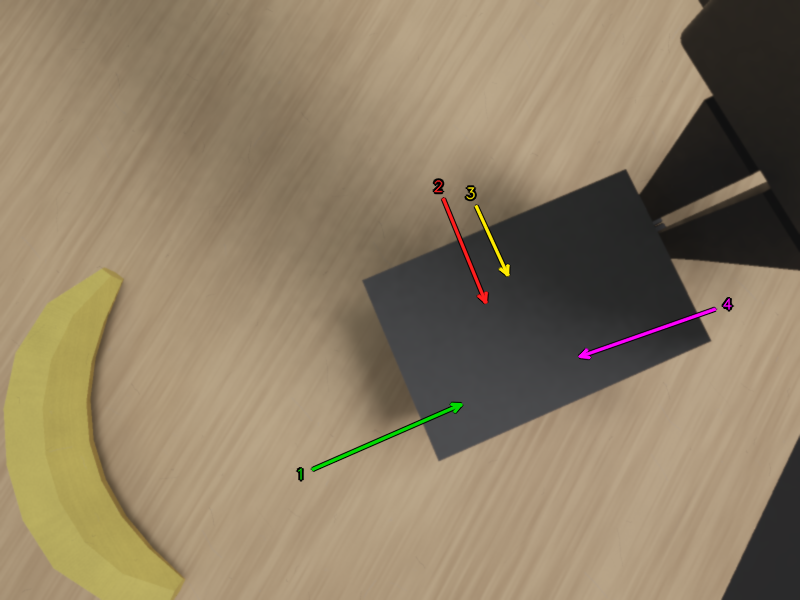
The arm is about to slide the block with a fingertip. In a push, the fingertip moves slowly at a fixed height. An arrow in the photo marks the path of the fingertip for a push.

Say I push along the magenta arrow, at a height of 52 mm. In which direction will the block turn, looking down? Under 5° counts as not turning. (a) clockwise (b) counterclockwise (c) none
a
